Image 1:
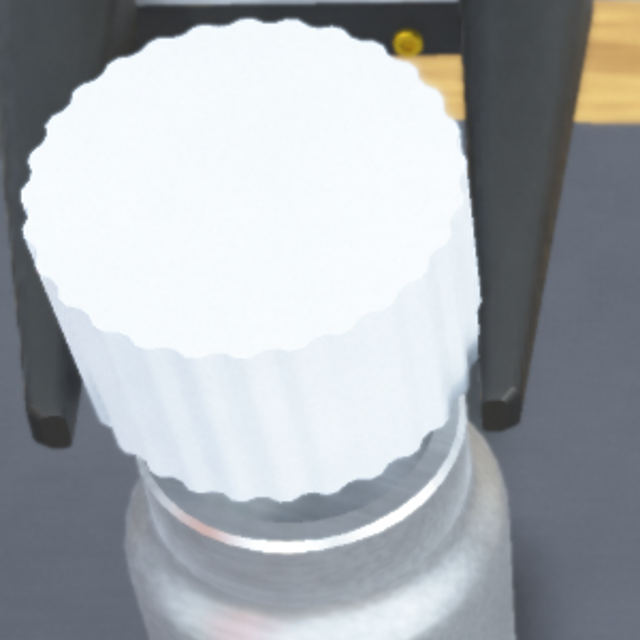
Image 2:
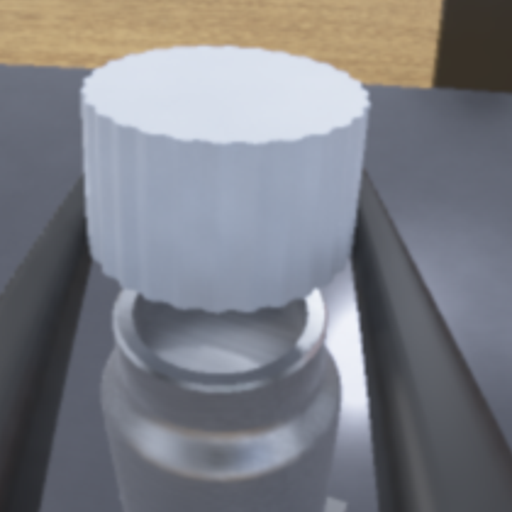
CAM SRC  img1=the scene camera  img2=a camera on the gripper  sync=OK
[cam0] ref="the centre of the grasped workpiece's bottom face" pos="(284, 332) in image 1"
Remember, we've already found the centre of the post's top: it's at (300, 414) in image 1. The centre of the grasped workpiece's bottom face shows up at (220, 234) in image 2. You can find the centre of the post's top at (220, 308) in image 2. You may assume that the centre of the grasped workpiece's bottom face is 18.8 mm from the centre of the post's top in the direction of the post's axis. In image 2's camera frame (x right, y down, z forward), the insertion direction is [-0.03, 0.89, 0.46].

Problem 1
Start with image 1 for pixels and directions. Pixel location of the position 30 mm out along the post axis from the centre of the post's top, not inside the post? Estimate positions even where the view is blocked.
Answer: (275, 265)

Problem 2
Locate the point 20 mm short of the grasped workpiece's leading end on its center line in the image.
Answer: (260, 237)

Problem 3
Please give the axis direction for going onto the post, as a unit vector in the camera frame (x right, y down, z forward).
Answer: [-0.04, 0.62, 0.78]

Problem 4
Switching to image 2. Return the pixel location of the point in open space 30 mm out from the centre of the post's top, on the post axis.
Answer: (218, 191)

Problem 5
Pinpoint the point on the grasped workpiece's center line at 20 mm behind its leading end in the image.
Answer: (223, 142)

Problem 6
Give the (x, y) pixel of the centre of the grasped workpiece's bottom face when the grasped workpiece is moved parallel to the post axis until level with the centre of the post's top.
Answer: (221, 304)

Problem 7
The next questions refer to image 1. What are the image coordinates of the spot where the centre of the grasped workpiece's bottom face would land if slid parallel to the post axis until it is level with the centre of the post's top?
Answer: (300, 422)

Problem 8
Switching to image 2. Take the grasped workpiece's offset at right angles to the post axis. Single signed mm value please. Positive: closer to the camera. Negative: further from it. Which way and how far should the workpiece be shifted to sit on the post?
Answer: 1.5

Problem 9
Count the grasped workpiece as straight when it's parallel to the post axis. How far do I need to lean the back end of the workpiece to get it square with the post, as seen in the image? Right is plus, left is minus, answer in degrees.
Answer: -2°

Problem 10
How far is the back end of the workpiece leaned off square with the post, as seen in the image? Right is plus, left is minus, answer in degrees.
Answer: 2°

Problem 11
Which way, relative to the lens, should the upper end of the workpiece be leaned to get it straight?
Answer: Toward the lens

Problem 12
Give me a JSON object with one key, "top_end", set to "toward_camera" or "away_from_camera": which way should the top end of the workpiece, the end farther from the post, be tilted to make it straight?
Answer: {"top_end": "toward_camera"}

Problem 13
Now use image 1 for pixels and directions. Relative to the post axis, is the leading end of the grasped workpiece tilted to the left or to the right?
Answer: right
